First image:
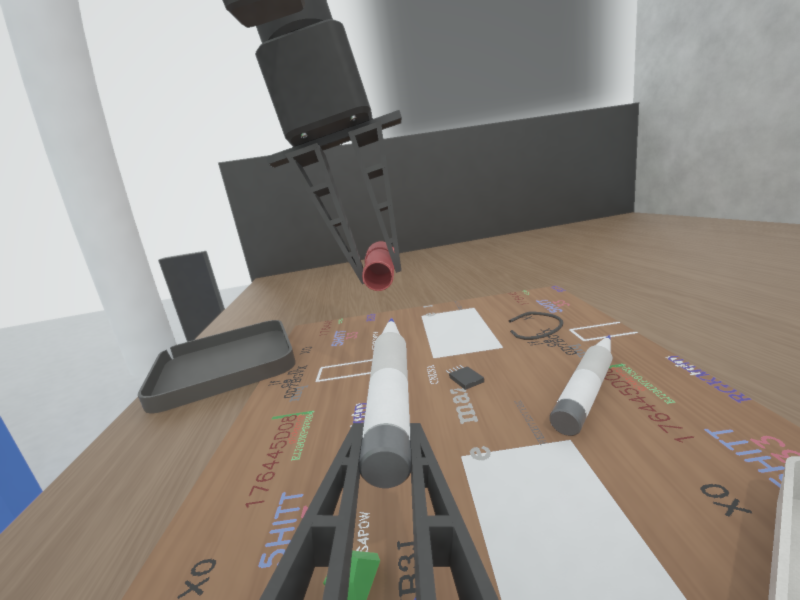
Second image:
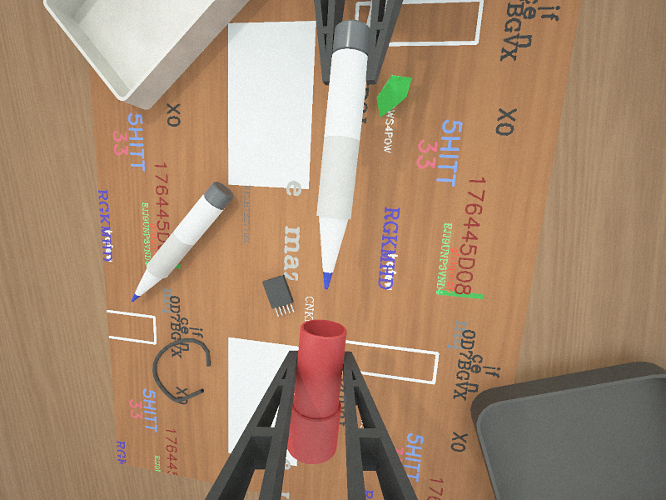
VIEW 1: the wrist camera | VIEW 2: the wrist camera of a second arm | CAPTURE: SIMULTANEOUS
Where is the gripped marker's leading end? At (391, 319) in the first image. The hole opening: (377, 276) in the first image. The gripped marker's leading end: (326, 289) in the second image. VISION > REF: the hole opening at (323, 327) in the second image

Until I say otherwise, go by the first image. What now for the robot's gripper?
Shift the gripped marker 11.9 mm left and 26.5 mm closer to the camera. Then slide it straight in.
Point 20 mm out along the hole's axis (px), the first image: (376, 285)
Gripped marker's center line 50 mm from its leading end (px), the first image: (389, 354)
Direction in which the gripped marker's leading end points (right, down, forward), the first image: [0.00, -0.34, 0.94]
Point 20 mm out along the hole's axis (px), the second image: (328, 286)
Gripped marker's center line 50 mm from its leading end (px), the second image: (335, 197)
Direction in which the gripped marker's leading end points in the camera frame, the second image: [-0.11, 0.99, 0.14]
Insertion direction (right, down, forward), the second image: [-0.10, 0.99, 0.13]
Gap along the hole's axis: 10.7 mm
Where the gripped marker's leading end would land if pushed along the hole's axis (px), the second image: (324, 307)
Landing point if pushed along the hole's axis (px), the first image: (391, 313)
